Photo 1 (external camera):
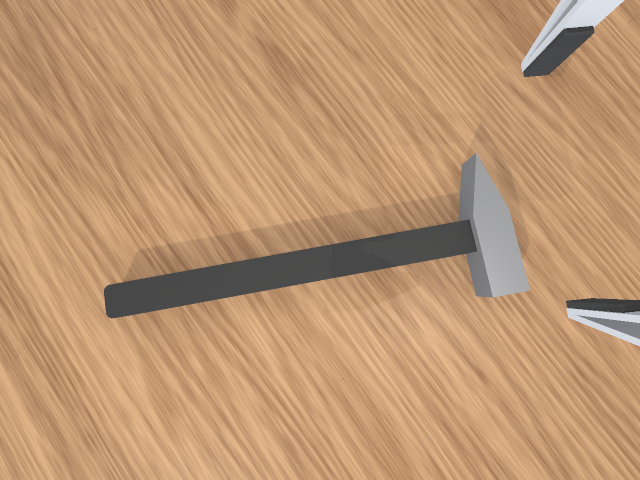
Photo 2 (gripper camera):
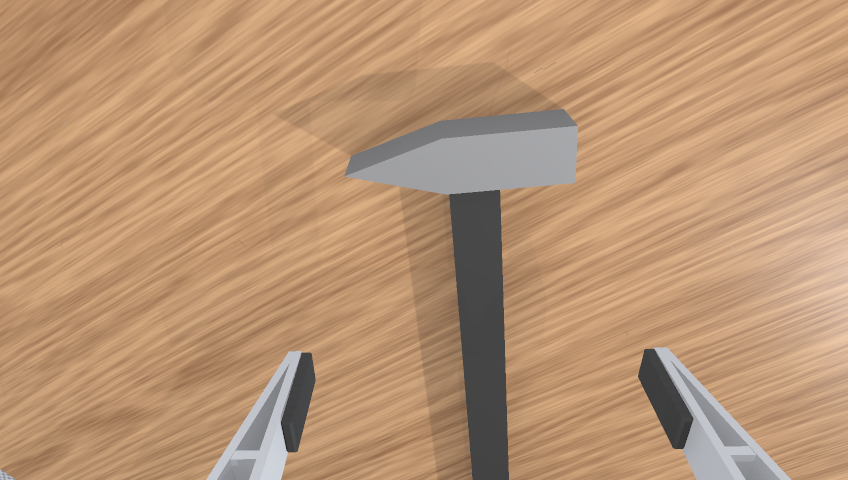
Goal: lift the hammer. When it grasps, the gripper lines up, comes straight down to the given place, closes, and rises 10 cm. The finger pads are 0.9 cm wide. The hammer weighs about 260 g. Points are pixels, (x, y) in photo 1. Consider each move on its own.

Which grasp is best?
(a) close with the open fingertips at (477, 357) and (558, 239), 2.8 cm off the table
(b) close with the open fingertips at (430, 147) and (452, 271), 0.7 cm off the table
(b)

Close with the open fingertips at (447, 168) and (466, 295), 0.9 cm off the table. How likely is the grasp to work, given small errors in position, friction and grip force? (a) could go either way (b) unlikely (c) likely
c

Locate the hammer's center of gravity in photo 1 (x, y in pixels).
(459, 242)

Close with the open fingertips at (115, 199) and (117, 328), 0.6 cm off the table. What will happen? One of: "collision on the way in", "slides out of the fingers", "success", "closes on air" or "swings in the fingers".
swings in the fingers

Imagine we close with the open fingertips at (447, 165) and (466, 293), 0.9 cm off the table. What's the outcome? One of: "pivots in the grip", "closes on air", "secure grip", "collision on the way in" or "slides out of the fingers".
secure grip

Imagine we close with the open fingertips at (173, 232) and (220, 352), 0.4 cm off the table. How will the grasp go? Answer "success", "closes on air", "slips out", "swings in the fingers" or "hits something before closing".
swings in the fingers
